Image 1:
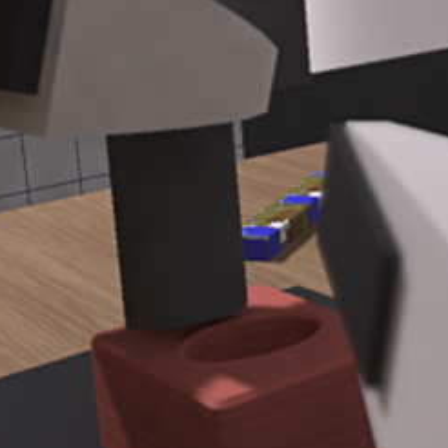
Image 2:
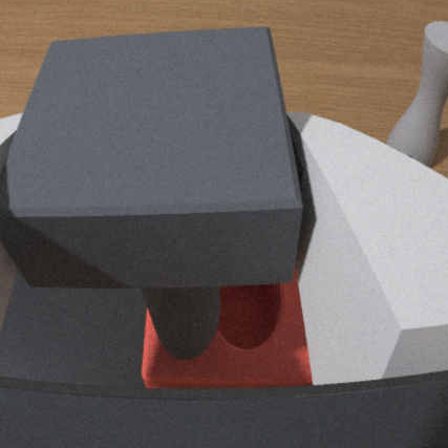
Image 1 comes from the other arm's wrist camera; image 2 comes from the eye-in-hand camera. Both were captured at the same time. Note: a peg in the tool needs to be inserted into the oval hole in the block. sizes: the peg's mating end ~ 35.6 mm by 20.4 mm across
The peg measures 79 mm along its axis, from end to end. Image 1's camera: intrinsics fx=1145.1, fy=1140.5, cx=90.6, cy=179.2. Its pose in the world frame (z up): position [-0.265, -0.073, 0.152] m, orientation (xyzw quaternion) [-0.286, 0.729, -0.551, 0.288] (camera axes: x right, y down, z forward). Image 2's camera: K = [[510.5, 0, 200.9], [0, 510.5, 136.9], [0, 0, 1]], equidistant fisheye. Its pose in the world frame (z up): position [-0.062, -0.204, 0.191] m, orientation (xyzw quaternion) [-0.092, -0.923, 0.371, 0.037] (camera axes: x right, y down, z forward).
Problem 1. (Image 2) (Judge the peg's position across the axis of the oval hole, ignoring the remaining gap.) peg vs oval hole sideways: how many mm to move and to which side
17.8 mm, right
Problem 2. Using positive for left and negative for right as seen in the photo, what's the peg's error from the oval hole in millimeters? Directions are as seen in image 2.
+17.8 mm
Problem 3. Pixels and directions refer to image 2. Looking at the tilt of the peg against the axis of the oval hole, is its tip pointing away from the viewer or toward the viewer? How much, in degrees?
2.1° toward
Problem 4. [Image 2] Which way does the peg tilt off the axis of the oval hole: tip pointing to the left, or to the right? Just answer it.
Right
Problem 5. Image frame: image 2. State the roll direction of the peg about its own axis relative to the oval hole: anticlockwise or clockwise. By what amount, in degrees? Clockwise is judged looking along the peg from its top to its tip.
1.4° anticlockwise
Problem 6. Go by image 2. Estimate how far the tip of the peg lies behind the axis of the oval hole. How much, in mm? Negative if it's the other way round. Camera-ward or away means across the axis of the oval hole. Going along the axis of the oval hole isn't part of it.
-7.0
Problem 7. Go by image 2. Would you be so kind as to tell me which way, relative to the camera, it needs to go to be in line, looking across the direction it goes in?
Away from the camera
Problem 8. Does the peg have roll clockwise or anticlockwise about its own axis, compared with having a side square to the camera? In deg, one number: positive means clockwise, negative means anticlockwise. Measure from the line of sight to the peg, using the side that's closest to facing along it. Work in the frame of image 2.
+11.1
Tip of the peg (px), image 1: (187, 312)
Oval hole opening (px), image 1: (251, 335)
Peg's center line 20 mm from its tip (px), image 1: (180, 236)
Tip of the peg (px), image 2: (186, 305)
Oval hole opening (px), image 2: (245, 292)
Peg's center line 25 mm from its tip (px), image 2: (177, 261)
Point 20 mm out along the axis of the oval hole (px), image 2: (250, 260)
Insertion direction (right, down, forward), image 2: [0.00, 0.69, 0.72]
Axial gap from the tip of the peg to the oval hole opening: 2.8 mm
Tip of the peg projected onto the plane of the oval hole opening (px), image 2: (186, 309)
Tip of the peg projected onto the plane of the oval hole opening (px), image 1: (188, 322)
